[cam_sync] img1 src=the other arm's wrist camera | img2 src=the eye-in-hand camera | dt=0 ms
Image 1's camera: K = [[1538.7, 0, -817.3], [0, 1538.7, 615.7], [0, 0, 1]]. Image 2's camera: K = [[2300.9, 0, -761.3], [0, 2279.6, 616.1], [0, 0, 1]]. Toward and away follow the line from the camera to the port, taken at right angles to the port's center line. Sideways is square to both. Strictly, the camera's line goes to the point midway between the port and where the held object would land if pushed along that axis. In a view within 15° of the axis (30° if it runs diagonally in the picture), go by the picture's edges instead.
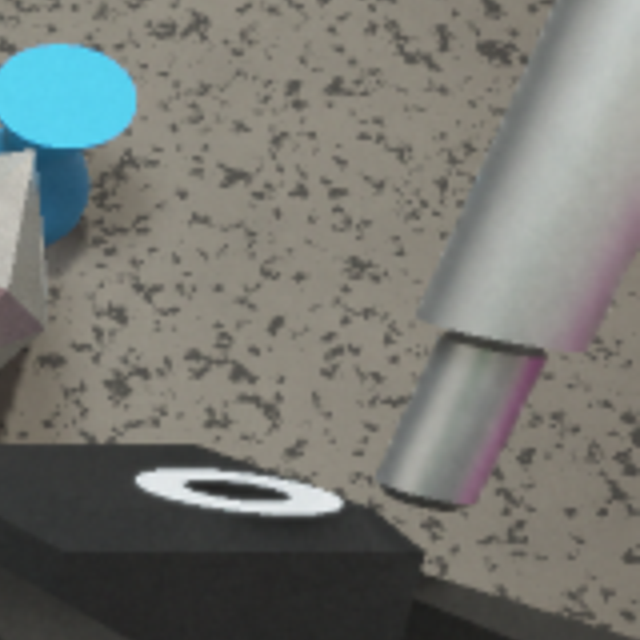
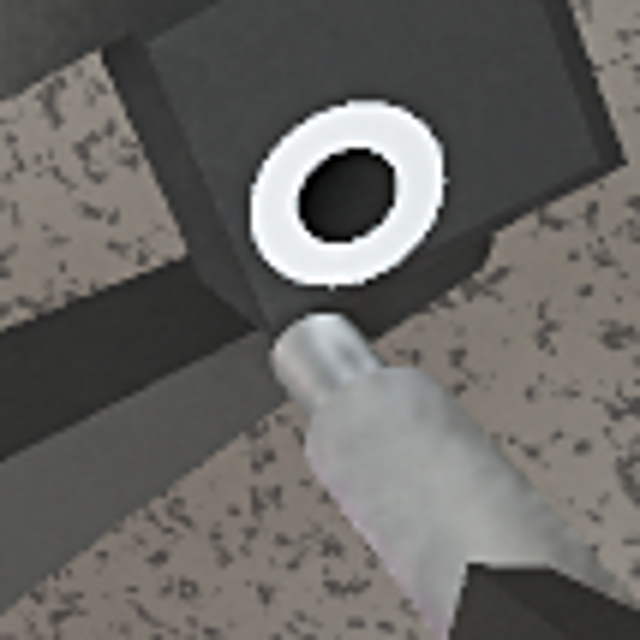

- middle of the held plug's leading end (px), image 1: [419, 501]
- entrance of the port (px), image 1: [236, 491]
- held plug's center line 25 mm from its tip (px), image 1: [611, 94]
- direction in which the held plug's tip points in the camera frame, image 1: [-0.12, 0.91, 0.40]
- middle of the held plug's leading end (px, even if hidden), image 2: [311, 346]
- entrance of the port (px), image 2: [346, 196]
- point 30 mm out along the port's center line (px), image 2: [595, 353]
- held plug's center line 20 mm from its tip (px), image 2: [442, 506]
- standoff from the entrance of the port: 0.8 mm
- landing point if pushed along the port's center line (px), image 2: [306, 342]
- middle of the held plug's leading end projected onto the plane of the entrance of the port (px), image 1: [416, 513]

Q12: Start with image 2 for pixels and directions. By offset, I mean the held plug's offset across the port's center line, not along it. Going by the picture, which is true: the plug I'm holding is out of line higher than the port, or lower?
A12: lower

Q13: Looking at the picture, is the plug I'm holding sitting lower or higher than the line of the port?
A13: lower

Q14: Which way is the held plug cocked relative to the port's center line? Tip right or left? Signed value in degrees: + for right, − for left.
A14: 0

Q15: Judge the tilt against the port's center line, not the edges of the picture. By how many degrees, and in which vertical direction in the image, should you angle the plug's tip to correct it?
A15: 8° down
